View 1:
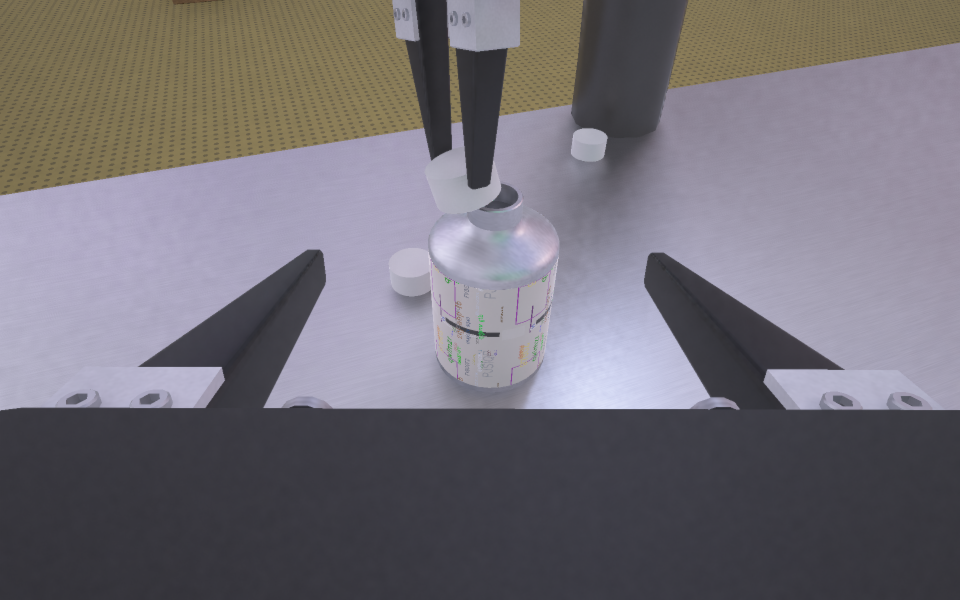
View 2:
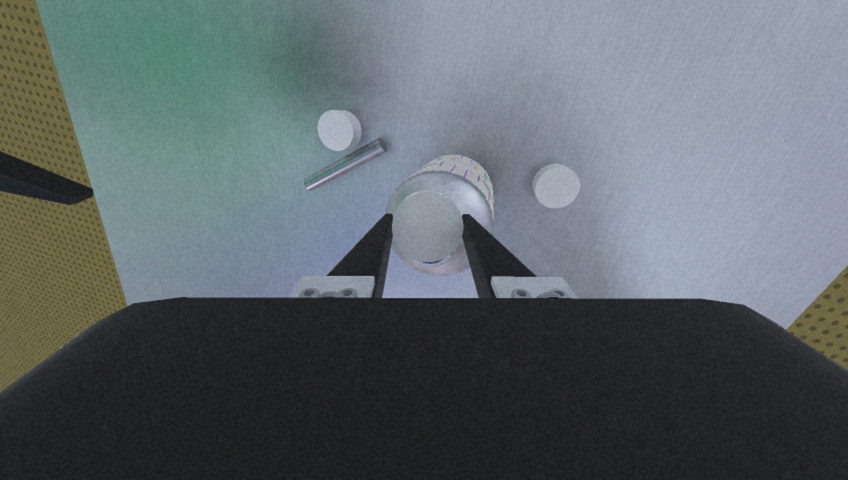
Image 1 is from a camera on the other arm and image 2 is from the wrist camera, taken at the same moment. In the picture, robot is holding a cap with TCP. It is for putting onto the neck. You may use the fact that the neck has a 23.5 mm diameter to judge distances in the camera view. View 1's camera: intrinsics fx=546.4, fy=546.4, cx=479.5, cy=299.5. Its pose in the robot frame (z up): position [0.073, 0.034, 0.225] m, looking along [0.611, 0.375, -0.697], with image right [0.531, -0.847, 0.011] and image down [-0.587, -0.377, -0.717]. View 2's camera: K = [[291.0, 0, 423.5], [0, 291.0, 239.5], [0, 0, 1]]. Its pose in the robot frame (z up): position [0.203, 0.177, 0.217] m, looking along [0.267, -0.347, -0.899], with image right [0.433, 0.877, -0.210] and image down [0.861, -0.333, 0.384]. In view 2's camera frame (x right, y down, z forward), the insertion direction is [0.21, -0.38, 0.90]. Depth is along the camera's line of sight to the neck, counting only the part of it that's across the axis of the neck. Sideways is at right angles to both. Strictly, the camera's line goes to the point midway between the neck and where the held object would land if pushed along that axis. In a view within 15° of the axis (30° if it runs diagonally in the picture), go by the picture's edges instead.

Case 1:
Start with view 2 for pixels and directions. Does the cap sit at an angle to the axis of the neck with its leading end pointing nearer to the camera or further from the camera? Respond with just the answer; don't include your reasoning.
Further

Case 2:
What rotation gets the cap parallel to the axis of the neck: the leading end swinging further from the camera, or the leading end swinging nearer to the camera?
Nearer

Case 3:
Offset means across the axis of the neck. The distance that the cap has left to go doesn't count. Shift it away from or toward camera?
Away

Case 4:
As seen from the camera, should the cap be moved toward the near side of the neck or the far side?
far
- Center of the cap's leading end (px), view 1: (468, 195)
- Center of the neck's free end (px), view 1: (495, 195)
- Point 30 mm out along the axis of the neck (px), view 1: (497, 128)
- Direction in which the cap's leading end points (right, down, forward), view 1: [0.27, 0.75, 0.60]
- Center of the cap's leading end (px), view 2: (426, 221)
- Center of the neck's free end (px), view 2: (427, 245)
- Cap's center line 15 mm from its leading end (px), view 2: (427, 227)
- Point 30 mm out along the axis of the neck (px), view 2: (411, 277)
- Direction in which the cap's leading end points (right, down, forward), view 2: [-0.02, -0.21, 0.98]
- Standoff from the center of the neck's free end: 4 mm
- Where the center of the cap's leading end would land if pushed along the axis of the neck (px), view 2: (428, 218)
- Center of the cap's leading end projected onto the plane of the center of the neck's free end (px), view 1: (468, 204)

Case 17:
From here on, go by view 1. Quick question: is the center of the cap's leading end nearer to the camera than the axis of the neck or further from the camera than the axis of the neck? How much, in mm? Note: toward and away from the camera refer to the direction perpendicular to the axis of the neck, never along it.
Nearer, 7 mm

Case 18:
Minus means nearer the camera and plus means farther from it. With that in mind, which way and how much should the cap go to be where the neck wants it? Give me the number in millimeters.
+7 mm
